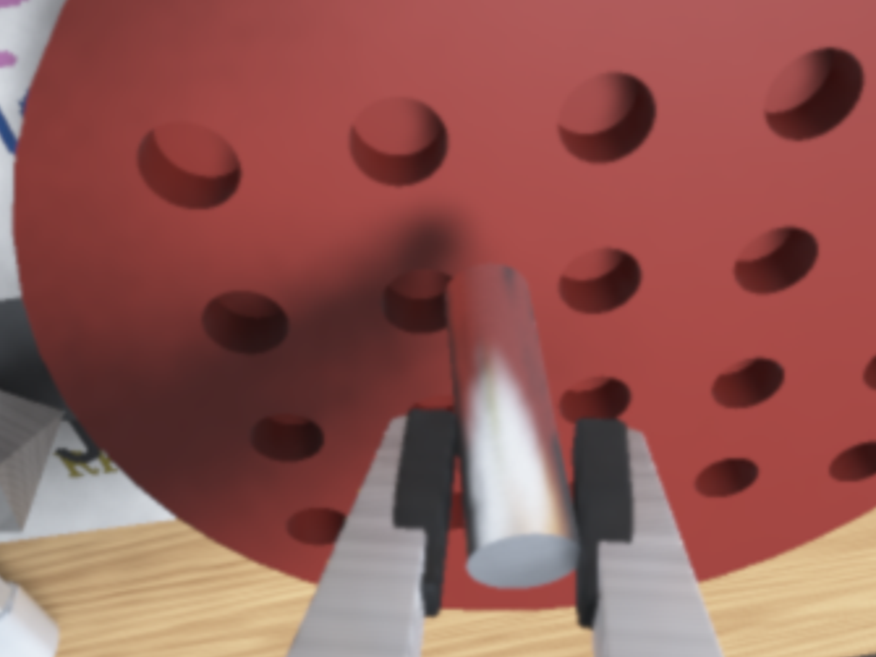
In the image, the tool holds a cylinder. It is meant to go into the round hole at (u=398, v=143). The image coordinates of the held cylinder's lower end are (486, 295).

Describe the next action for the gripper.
Tilt the cylinder's rear end 5° toward the camera, pivoting on its tip. Move the cylinder 10.3 mm left and 14.0 mm toward the camera. Then slide it straight in.

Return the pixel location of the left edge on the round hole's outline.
(349, 148)

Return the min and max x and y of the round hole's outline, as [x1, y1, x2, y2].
[348, 96, 448, 186]

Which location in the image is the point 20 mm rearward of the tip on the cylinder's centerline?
(503, 411)

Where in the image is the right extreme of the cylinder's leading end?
(528, 290)

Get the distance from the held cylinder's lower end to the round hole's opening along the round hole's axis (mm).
20.3 mm

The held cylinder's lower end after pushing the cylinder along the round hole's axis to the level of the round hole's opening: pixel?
(473, 215)

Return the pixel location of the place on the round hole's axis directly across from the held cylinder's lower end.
(401, 219)
